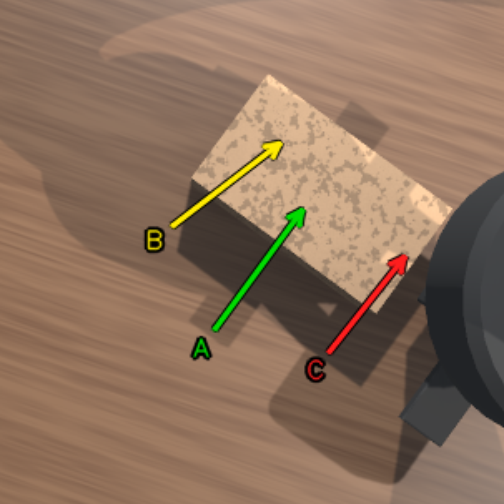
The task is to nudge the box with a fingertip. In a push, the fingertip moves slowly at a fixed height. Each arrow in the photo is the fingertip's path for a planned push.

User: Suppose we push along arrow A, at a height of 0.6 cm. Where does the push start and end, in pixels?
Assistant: From (215, 328) to (301, 210)

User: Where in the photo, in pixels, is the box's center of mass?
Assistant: (317, 196)

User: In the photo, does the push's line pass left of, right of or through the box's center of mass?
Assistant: Through it

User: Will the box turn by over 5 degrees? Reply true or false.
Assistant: false
